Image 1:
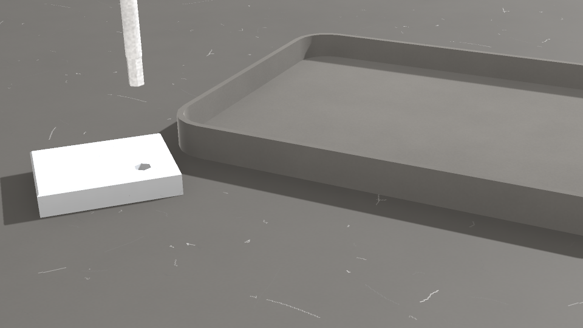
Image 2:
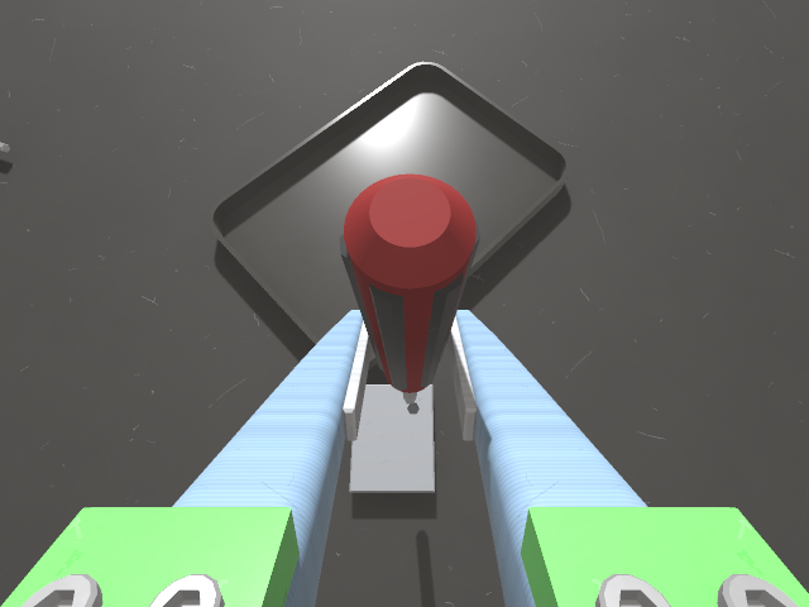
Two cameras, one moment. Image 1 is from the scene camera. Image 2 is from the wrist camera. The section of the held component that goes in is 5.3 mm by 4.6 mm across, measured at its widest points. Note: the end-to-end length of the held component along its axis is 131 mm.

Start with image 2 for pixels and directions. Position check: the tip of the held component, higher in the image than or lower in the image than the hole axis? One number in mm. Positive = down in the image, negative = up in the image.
-0.9

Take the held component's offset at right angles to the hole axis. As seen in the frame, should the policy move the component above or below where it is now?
Below

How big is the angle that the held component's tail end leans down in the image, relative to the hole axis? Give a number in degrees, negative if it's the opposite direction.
0
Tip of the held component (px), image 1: (136, 84)
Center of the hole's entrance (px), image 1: (142, 166)
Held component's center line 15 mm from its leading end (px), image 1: (132, 41)
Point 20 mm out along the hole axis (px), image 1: (137, 112)
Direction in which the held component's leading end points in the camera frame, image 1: [0.02, 0.91, 0.42]
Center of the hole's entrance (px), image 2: (413, 408)
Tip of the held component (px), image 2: (409, 398)
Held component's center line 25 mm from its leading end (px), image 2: (409, 387)
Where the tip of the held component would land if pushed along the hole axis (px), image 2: (409, 406)
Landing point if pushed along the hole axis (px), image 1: (144, 164)
